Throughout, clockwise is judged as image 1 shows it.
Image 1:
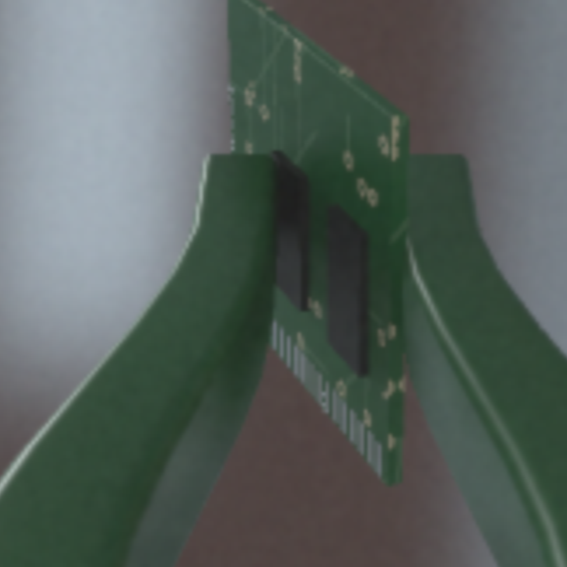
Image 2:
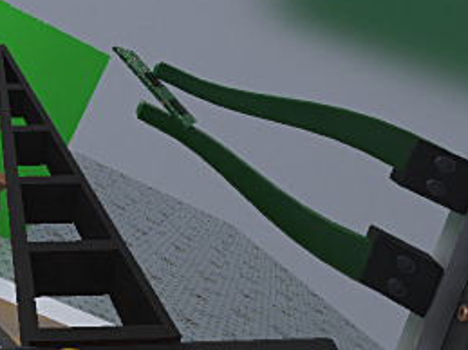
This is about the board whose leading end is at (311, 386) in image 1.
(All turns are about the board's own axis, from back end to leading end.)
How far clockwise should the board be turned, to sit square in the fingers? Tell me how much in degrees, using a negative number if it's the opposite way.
+24

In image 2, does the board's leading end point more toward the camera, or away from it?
Toward
